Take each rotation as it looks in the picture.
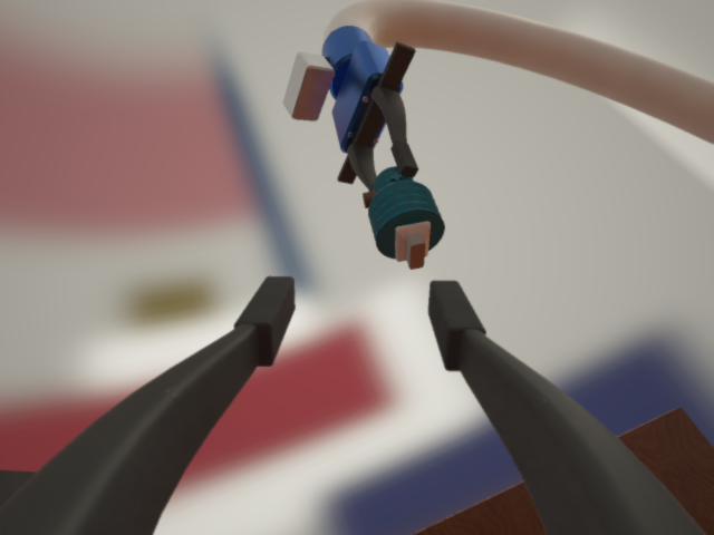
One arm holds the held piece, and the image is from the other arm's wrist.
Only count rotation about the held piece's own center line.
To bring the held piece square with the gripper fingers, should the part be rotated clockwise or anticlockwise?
clockwise
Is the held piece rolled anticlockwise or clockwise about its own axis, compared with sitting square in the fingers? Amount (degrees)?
anticlockwise, 27°
